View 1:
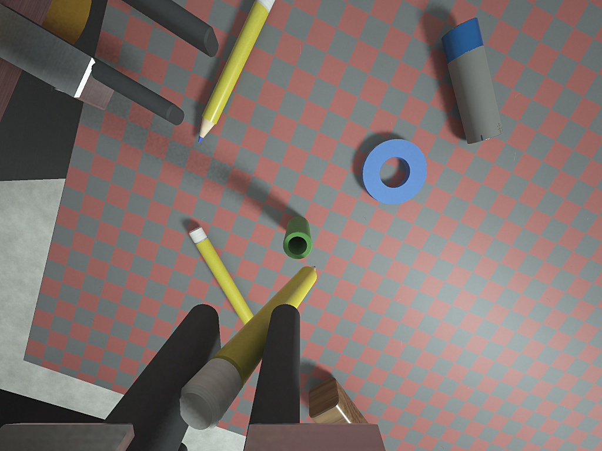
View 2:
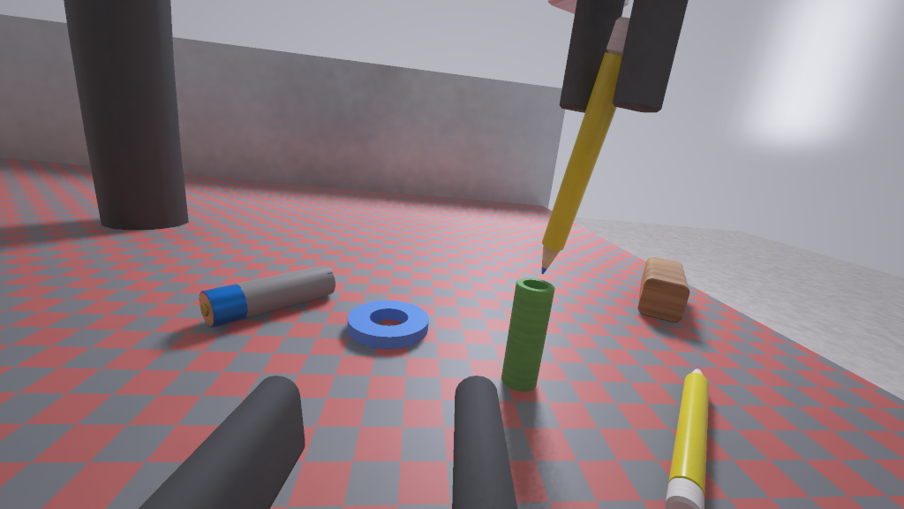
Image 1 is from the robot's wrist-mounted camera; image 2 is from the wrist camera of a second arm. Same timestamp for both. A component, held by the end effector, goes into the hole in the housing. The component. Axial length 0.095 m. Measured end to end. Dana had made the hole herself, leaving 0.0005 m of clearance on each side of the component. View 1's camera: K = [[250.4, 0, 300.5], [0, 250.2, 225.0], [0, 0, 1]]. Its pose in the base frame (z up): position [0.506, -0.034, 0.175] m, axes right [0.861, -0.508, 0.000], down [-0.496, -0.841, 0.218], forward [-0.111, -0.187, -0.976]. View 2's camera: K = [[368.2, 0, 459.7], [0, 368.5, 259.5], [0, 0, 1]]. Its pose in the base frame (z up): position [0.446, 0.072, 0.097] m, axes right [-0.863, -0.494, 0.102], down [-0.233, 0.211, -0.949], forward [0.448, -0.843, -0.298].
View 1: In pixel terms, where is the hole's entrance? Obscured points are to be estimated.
[297, 245]

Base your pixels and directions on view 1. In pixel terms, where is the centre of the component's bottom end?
[314, 266]

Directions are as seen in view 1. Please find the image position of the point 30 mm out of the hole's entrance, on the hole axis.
[296, 266]

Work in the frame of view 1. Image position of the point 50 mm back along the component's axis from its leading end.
[282, 305]

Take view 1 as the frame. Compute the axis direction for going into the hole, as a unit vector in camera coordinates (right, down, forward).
[0.00, -0.22, 0.98]

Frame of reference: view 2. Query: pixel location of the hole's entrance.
[535, 284]

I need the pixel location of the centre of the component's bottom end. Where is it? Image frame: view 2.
[542, 273]

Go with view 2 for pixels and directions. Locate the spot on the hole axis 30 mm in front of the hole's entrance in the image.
[548, 211]

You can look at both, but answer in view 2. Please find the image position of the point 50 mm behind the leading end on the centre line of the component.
[581, 165]

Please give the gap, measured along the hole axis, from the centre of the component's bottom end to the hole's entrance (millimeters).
0.3 mm

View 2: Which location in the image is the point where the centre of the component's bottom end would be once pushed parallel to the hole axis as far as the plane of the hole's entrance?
[542, 274]

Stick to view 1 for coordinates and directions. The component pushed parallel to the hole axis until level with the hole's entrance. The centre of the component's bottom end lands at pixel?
[314, 266]

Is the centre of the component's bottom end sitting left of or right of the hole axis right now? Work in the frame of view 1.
Right

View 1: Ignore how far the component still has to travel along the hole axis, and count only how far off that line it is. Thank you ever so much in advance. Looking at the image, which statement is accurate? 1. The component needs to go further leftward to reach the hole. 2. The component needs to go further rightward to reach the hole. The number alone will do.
1

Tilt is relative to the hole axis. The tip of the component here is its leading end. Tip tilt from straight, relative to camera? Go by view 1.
6° away from the camera.

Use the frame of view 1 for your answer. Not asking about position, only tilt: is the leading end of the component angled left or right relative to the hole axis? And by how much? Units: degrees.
Right, 16°

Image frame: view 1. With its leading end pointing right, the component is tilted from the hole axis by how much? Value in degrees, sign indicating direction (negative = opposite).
16

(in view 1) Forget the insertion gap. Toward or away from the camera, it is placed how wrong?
Too far away from the camera

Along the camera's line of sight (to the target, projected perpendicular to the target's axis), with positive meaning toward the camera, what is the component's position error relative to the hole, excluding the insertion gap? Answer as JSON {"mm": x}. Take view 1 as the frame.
{"mm": -12.5}

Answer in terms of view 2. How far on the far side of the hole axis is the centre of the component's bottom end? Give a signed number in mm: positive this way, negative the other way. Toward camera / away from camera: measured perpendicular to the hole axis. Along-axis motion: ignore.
15.1
